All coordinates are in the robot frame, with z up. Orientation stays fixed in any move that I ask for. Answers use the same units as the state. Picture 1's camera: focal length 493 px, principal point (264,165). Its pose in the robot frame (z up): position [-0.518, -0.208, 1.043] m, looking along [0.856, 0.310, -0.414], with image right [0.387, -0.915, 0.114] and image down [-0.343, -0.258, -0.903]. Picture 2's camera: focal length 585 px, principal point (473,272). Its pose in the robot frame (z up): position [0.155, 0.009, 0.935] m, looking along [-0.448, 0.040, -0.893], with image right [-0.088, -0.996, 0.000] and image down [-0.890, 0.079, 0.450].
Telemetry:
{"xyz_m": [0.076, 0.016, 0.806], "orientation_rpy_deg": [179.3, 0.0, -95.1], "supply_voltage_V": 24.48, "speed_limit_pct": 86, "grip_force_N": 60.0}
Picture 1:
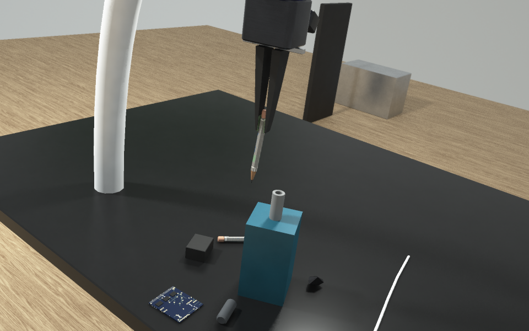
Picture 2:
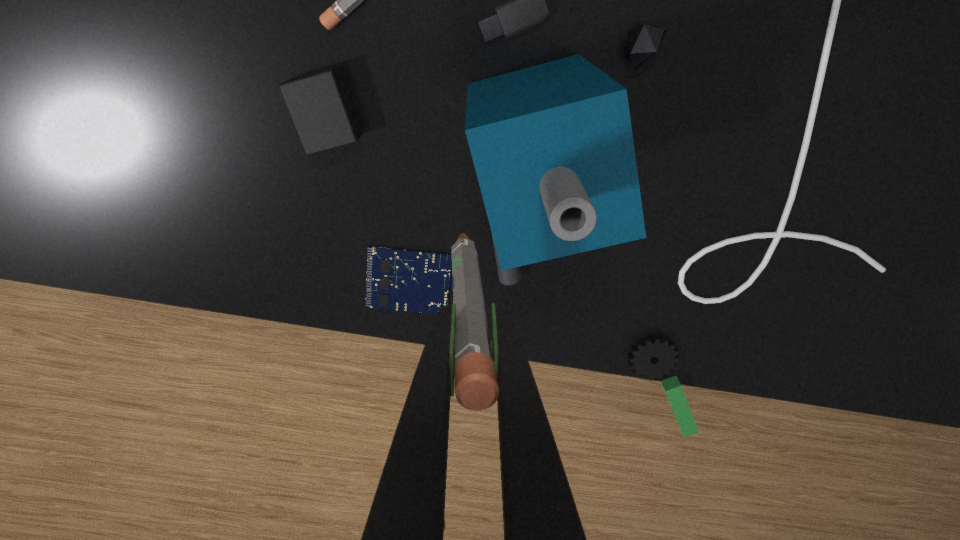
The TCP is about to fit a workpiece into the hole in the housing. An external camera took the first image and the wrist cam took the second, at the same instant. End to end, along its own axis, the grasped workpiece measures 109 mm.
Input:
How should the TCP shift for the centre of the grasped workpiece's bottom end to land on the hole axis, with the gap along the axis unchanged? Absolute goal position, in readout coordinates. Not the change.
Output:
[0.076, -0.027, 0.806]
